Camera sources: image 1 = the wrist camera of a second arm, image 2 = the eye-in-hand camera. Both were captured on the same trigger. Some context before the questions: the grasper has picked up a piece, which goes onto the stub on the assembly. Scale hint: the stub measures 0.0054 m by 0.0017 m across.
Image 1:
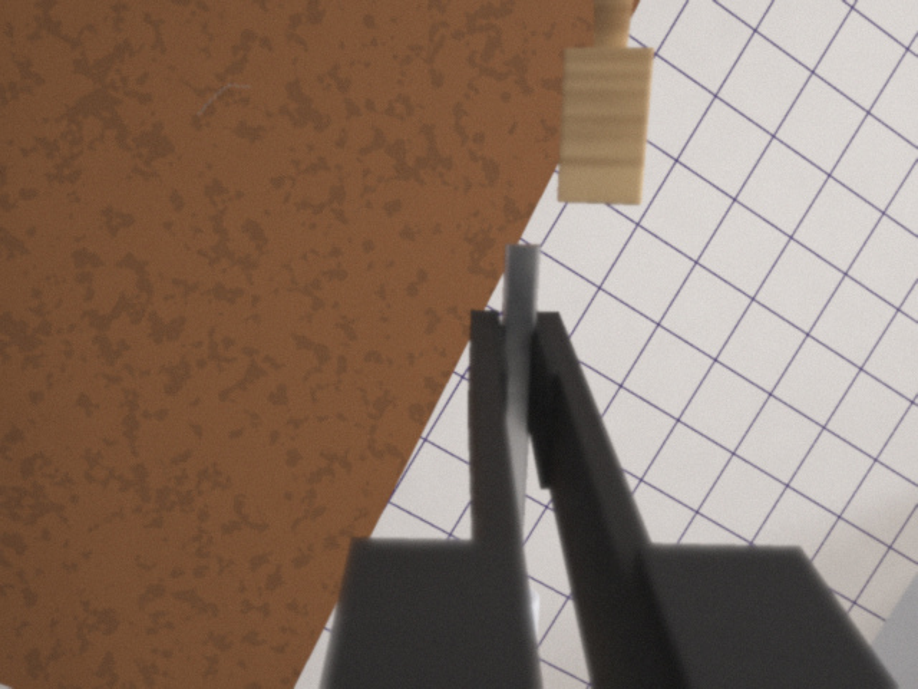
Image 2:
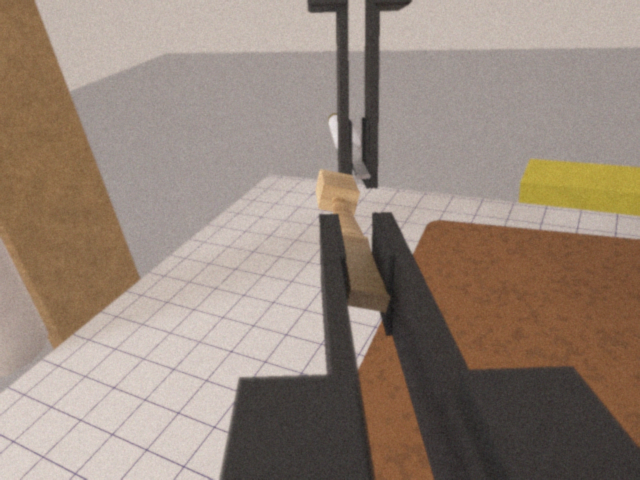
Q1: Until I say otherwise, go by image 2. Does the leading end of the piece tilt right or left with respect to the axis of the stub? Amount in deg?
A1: left, 1°
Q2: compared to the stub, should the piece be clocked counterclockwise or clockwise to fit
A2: counterclockwise
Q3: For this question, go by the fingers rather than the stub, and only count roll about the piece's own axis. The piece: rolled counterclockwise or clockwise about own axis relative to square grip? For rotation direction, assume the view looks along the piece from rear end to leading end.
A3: clockwise
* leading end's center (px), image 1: [599, 200]
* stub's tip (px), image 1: [522, 244]
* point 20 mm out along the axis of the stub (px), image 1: [530, 105]
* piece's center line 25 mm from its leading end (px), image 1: [612, 17]
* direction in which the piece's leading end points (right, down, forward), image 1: [-0.01, 0.95, 0.31]
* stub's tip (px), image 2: [363, 176]
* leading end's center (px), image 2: [334, 183]
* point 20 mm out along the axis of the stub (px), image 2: [369, 191]
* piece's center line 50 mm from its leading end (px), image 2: [348, 231]
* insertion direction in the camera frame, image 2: [-0.03, -0.36, 0.93]
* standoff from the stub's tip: 6.8 mm
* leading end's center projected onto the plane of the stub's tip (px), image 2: [333, 178]
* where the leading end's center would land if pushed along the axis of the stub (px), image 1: [596, 246]
